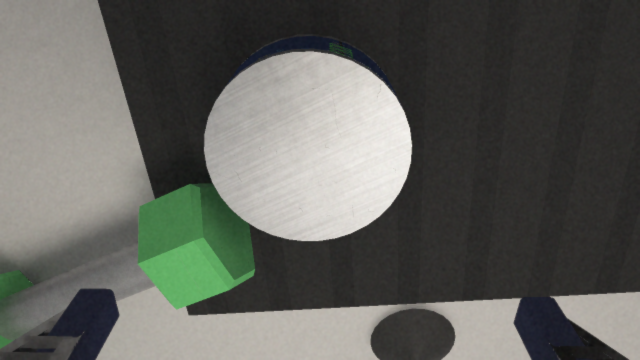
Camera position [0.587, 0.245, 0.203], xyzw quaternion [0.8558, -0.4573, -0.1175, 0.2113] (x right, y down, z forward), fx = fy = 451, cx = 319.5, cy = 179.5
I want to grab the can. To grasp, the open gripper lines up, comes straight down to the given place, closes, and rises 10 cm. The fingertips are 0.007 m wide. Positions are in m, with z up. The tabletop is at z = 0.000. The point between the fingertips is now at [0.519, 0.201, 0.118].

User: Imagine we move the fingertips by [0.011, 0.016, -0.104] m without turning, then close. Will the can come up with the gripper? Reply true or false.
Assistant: true
